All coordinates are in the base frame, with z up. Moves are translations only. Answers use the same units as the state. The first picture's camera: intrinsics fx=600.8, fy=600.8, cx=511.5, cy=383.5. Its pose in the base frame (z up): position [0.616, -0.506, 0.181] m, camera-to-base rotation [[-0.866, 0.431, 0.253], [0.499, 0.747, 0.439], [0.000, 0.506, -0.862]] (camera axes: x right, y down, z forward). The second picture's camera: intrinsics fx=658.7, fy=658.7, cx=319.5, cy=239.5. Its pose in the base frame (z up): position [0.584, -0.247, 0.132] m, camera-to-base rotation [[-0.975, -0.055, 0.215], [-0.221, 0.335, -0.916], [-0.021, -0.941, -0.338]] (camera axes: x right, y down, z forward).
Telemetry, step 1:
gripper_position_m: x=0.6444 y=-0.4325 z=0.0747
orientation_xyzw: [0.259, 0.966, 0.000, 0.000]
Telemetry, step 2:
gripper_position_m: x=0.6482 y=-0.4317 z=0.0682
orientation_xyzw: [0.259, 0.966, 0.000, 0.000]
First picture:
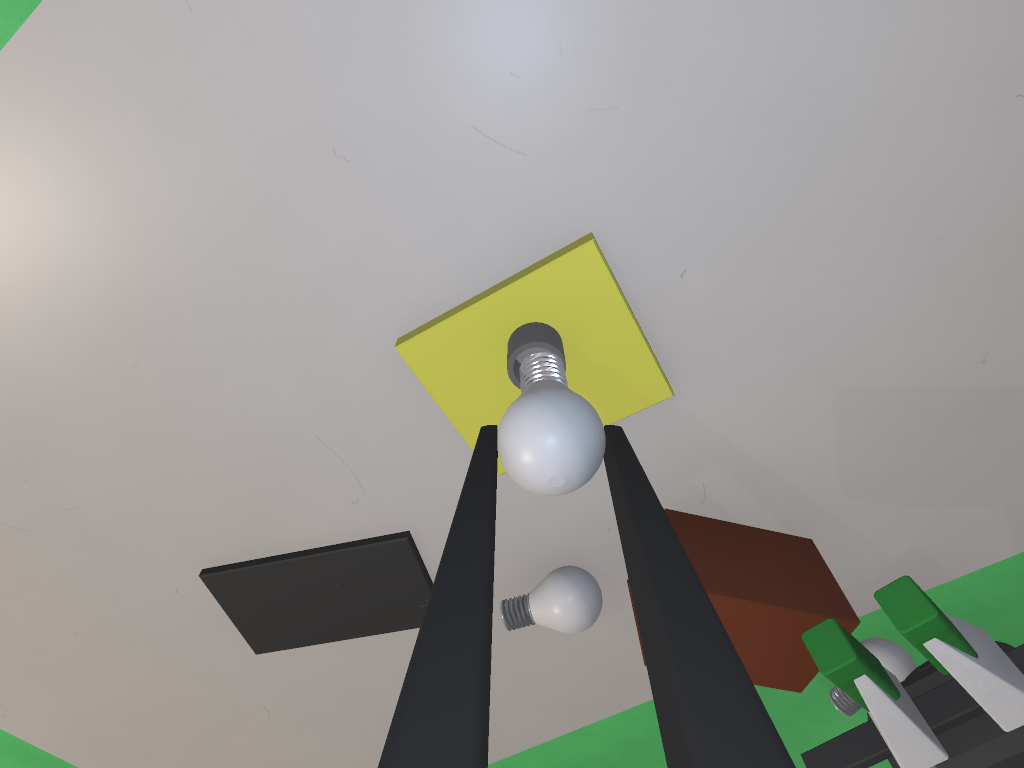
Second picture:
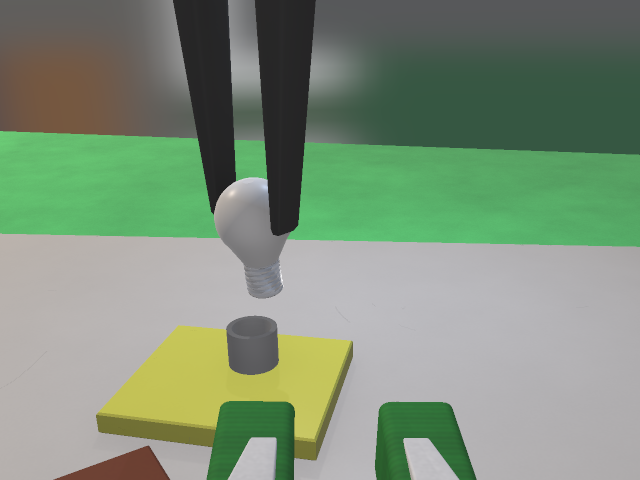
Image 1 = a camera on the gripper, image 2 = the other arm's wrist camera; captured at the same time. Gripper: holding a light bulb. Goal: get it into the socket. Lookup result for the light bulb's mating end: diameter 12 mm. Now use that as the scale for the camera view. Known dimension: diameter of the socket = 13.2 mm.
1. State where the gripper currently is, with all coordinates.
x=0.6482 y=-0.4317 z=0.0682
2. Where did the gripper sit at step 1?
x=0.6444 y=-0.4325 z=0.0747
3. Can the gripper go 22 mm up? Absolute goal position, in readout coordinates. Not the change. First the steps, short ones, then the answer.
Now at x=0.6482 y=-0.4317 z=0.0682
Move by x=0.0000 y=0.0000 z=0.0220
x: 0.6482 + 0.0000 = 0.6482
y: -0.4317 + 0.0000 = -0.4317
z: 0.0682 + 0.0220 = 0.0902
Answer: x=0.6482 y=-0.4317 z=0.0902
